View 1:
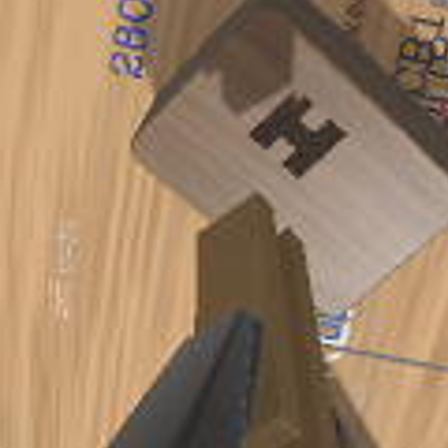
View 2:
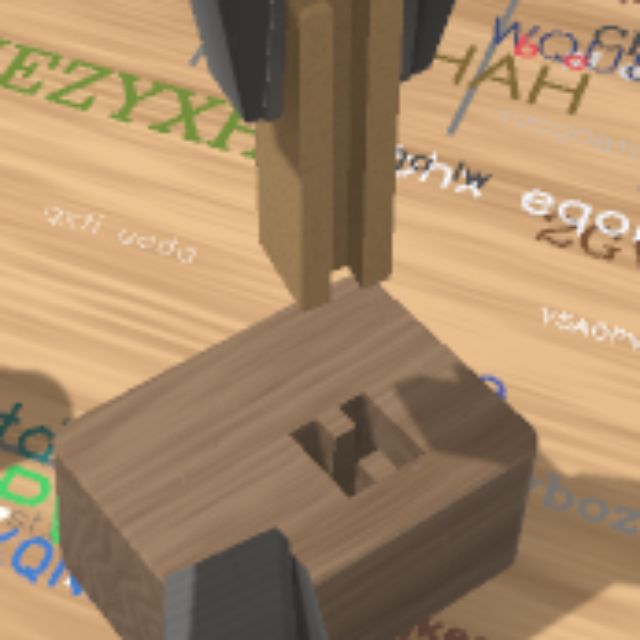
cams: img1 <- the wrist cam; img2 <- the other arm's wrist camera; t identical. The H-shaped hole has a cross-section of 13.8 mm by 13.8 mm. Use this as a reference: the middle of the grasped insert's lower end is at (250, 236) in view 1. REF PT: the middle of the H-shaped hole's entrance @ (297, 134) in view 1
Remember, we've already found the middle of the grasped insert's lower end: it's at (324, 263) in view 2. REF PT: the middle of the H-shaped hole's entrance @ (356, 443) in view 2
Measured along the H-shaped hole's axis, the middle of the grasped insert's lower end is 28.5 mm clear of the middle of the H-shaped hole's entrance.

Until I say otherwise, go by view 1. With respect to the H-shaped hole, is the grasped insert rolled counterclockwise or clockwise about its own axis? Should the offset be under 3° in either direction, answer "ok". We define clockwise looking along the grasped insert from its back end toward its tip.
clockwise
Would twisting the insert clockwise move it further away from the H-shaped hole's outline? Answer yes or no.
Yes
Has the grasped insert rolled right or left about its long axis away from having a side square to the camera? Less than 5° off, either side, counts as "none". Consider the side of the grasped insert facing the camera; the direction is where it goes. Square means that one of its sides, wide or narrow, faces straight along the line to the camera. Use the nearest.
left
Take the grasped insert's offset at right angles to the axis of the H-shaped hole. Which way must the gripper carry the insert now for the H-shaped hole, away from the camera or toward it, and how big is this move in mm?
Toward the camera, 8.0 mm.
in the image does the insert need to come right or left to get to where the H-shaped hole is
right
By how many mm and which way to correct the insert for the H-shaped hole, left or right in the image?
5.1 mm right
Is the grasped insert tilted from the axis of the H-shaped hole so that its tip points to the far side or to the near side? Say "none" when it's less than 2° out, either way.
none
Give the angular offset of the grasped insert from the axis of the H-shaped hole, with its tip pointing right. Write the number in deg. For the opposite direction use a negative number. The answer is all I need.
-8
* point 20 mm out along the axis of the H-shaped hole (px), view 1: (290, 178)
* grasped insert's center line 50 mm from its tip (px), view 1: (267, 435)
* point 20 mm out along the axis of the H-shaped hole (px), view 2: (365, 348)
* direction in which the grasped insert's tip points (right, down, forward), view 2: [0.08, 0.66, 0.75]
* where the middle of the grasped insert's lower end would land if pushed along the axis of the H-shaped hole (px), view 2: (314, 401)
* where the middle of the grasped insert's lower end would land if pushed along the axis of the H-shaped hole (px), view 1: (265, 166)
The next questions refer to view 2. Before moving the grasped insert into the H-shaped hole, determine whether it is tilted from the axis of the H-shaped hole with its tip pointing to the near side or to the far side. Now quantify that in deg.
far side, 8°
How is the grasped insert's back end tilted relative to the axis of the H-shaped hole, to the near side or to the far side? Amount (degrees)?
near side, 8°
